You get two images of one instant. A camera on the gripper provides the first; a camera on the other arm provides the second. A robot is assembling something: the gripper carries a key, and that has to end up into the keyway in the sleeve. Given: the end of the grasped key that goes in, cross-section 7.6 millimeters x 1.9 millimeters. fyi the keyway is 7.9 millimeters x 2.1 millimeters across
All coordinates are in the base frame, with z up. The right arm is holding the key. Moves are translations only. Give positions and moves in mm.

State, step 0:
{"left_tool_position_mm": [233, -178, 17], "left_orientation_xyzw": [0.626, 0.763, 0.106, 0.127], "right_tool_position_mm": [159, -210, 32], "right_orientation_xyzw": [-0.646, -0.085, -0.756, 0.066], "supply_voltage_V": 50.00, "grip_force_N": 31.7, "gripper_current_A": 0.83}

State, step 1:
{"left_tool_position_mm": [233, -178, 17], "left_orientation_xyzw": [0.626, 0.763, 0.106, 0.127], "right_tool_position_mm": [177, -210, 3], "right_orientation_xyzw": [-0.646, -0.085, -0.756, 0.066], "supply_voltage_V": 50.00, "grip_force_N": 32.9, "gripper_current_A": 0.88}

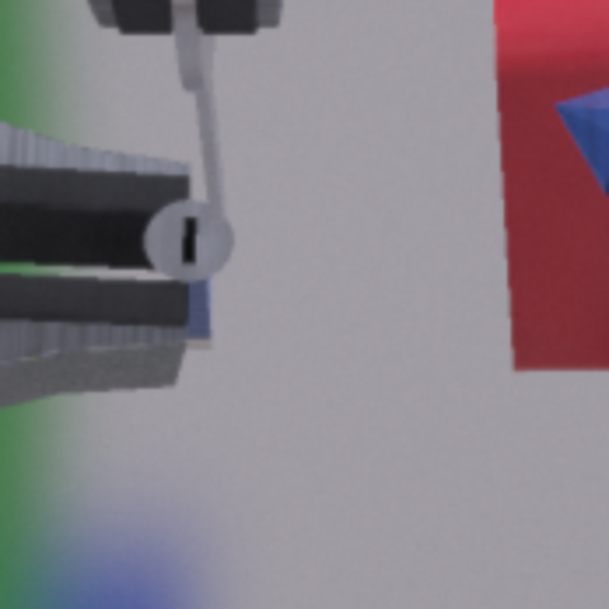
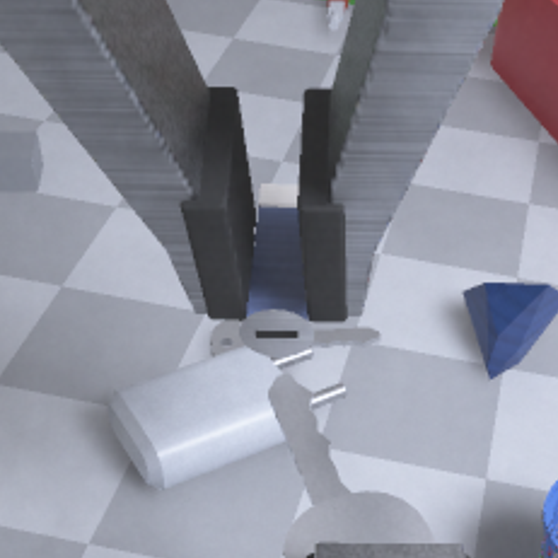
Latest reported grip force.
32.9 N
